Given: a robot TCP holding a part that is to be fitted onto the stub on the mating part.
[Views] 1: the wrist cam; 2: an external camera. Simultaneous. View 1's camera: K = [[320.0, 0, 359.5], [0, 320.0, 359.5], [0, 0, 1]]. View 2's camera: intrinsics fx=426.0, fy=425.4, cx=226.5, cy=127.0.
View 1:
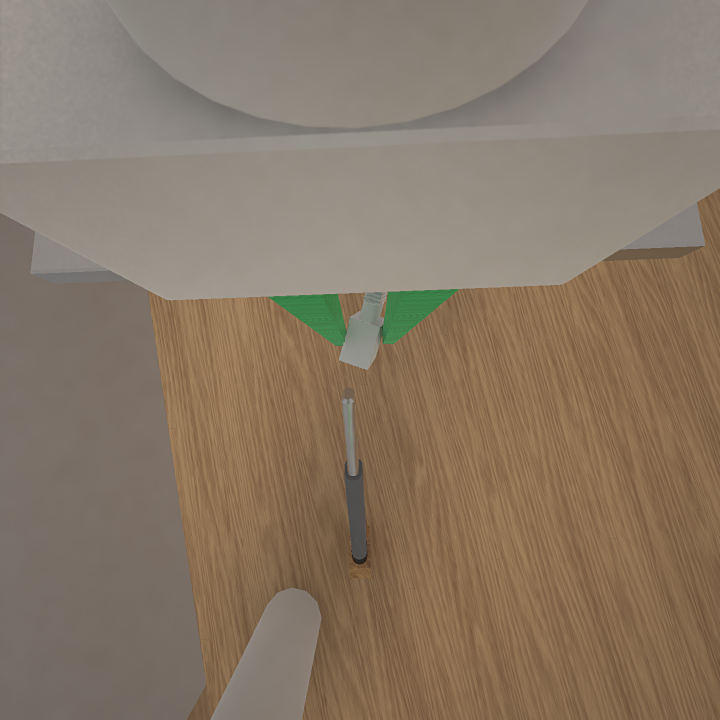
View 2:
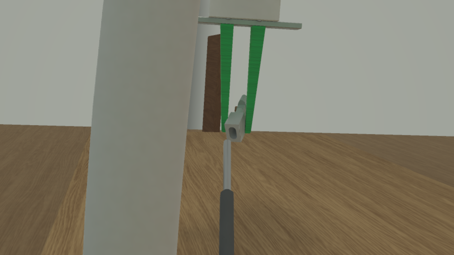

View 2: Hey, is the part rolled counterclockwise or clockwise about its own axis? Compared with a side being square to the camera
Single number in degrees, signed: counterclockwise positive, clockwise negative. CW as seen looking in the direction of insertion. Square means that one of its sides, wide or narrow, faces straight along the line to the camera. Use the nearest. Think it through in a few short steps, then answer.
Across its leading end, its midline runs from (225, 132) to (240, 133)
Square to the camera, that would run from (226, 129) to (239, 136)
So it's rolled about 29° clockwise
So: -29

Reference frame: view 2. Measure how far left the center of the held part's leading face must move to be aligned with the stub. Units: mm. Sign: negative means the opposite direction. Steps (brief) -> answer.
Leading end at (232, 133), stub at (227, 142)
Gap along the axis ≈ 19.8 mm
Pushed straight on, it lands at (232, 146)
Its miss has a component of 5.9 px right
Scale that way ≈ 0.91 px/mm
Offset = 5.9 / 0.91 = 6.5 mm
So: +6.5

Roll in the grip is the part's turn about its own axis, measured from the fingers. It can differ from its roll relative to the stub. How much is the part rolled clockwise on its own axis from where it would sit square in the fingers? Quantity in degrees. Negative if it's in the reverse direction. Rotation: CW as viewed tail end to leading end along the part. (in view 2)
+13

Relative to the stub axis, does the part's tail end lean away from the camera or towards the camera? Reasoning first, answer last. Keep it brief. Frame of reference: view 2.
Leading end at (232, 133)
50 mm back along its center line: (244, 109)
If it were straight, that would be at (232, 102)
The difference has a component of 6.0 px away from the camera
At about 0.57 px/mm, that's 6.0 / 0.57 = 10.5 mm
Its tail end leans asin(10.5 / 50) = 12° that way, so its leading end points towards the camera
So: away

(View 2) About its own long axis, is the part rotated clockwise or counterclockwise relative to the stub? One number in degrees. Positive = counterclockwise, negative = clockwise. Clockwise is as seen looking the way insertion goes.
-15

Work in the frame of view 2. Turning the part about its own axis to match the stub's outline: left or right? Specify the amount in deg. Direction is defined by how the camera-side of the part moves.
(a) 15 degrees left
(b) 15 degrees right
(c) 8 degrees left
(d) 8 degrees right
b

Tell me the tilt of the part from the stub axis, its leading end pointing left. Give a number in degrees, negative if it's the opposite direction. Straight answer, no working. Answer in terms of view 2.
+17

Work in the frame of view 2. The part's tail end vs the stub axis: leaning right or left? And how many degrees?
right, 17 degrees

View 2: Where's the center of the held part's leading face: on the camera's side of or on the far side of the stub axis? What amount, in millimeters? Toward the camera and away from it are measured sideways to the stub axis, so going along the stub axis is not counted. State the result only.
far side, 7.1 mm
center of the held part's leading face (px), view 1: (358, 358)
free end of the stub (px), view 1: (347, 393)
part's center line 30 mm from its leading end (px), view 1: (372, 309)
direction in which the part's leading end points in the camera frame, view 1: [-0.26, 0.90, 0.34]
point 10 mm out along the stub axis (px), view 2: (227, 135)
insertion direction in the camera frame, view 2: [0.00, 0.75, -0.66]
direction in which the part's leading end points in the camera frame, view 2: [-0.29, 0.56, -0.77]
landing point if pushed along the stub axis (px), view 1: (359, 386)

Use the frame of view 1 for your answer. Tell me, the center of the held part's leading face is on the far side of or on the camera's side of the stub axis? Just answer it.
far side
